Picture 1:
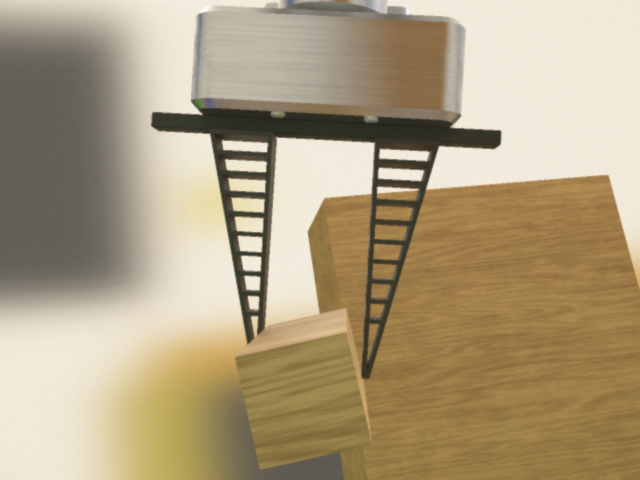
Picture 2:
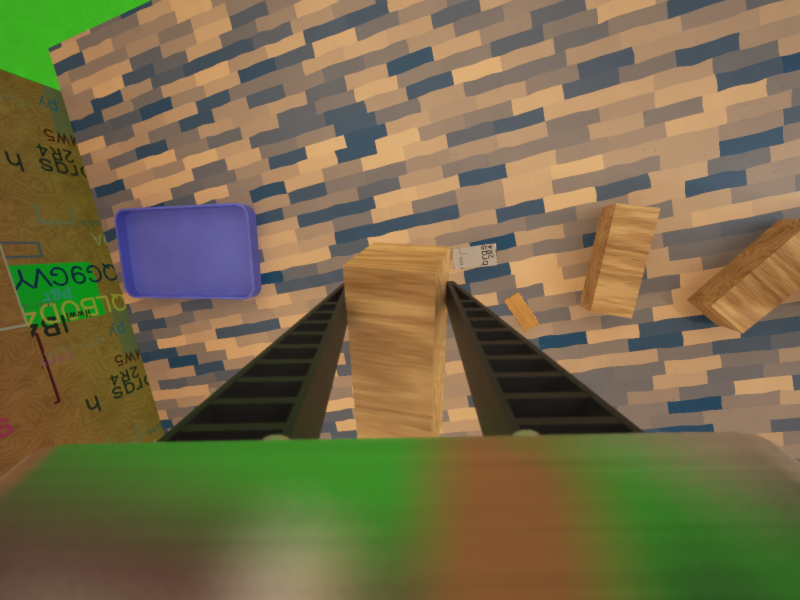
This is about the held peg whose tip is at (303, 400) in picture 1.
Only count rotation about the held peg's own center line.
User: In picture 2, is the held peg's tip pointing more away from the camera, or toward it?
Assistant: away
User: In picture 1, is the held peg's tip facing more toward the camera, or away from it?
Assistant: toward
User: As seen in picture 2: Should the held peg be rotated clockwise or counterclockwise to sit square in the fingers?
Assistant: counterclockwise
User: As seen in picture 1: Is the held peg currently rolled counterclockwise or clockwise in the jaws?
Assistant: counterclockwise
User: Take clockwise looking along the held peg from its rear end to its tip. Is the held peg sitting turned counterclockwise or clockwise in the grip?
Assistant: clockwise
